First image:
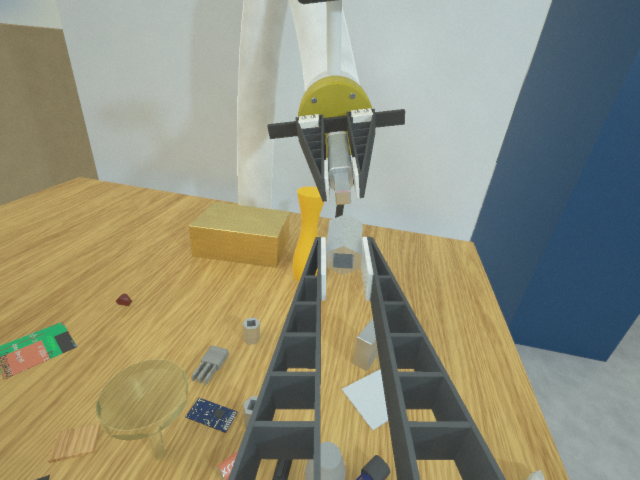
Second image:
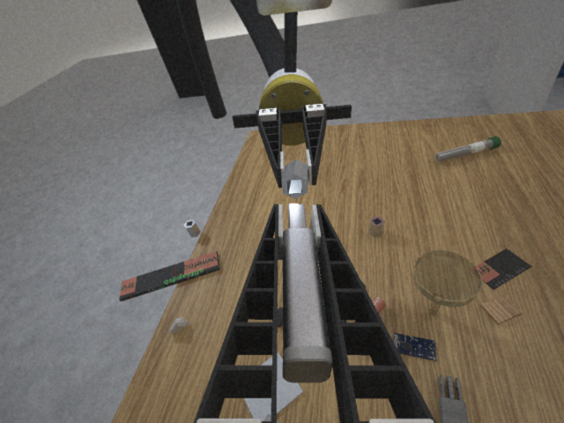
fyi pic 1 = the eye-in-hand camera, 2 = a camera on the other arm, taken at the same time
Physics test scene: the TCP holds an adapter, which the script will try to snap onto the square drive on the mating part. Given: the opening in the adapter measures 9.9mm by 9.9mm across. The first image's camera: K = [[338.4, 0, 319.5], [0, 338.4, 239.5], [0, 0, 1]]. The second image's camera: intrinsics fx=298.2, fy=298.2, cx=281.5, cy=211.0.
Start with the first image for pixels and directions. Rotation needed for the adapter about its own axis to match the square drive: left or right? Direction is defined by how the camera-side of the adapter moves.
Left
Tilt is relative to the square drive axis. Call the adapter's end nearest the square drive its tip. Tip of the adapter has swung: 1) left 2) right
2
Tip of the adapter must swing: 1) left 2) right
1
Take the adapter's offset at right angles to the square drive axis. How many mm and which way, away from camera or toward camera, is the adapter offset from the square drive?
2 mm away from the camera.
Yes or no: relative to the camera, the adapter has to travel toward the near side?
Yes
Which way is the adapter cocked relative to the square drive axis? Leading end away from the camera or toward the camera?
Toward
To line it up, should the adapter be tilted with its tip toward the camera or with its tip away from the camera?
Tilt it 5° with its tip away from the camera.
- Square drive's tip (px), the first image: (343, 198)
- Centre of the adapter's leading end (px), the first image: (345, 228)
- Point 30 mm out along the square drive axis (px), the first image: (346, 226)
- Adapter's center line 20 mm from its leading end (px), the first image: (343, 254)
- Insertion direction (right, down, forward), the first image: [0.00, -0.60, 0.80]
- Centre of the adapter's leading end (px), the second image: (294, 186)
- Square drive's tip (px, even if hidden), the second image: (295, 209)
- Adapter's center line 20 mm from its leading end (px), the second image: (296, 174)
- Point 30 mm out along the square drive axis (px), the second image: (294, 183)
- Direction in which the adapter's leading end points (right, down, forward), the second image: [-0.11, 0.53, -0.84]
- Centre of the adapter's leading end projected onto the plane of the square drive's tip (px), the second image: (296, 212)
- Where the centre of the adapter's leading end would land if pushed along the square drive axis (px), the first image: (342, 201)
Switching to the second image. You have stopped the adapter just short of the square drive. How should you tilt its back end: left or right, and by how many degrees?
Left, 6°
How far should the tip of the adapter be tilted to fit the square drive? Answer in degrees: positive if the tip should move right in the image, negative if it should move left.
+6°
